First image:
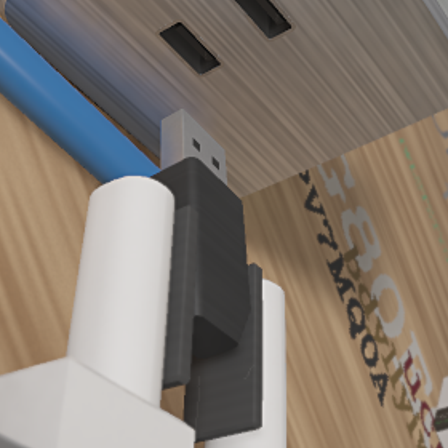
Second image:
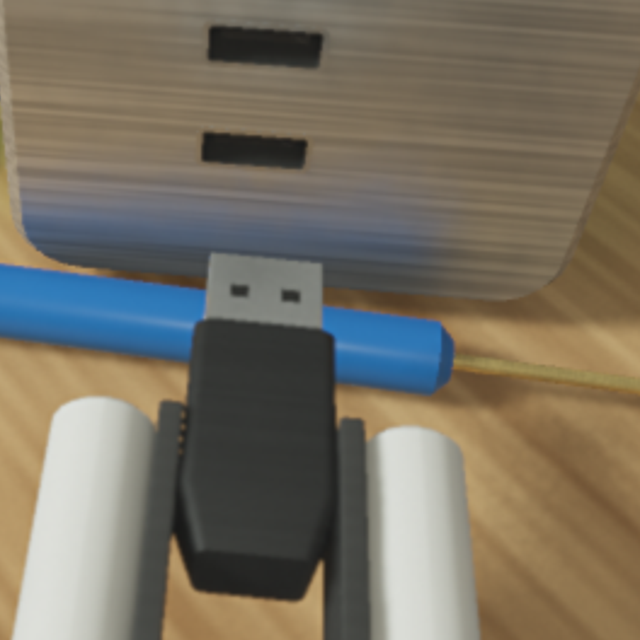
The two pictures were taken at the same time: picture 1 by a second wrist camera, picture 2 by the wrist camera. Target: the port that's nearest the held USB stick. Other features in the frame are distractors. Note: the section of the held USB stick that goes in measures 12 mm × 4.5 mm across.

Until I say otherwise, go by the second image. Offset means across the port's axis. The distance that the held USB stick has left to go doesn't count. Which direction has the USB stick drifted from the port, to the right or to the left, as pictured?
It has drifted to the right.
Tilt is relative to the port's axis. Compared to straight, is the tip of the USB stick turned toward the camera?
No
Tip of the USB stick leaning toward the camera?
No
